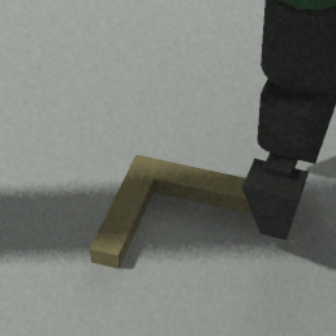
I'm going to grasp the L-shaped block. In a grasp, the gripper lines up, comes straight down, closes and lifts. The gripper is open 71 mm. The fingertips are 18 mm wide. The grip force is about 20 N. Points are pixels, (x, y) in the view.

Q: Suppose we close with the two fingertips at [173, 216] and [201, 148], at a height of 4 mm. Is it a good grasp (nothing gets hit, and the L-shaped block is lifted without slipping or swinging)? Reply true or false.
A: true
